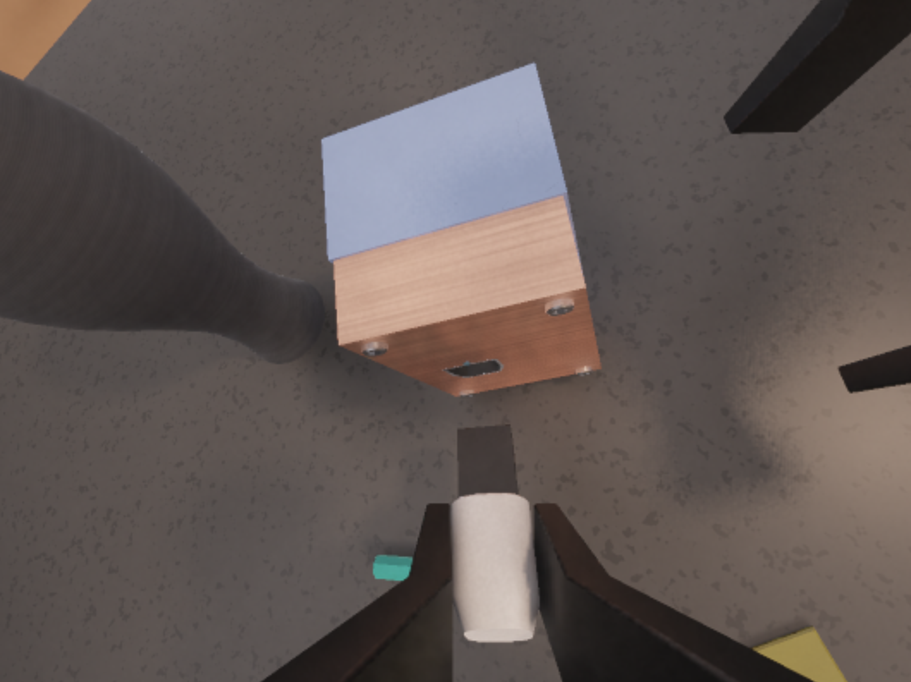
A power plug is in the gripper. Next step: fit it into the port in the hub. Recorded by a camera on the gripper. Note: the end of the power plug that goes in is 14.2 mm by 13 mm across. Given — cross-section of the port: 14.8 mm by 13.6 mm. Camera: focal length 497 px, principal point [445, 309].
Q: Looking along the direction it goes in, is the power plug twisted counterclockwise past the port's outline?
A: No.
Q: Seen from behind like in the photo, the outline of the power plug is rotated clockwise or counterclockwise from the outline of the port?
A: clockwise
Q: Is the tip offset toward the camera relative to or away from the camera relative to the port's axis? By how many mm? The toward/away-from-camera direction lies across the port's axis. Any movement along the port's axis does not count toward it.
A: 9 mm toward
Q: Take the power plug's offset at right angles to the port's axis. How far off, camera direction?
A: 9 mm too close to the camera.
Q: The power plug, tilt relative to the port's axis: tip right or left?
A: right
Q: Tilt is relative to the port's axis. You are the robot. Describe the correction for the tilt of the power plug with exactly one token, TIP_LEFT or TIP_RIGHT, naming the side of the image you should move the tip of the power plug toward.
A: TIP_LEFT
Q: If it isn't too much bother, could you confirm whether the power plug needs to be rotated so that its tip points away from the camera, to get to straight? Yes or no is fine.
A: No
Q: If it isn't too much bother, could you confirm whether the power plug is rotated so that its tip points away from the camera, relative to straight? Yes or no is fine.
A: Yes
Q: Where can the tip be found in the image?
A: [486, 439]
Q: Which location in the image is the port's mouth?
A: [476, 369]
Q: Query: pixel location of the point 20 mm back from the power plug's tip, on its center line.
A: [491, 521]
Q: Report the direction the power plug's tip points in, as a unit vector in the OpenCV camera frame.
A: [0.00, -0.75, 0.66]
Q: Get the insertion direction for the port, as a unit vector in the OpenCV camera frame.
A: [-0.13, -0.93, 0.34]
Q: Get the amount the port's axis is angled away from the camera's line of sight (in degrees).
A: 77
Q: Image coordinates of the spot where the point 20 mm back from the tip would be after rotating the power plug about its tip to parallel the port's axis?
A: [500, 525]
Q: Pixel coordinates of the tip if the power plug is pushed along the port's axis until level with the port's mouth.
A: [474, 362]
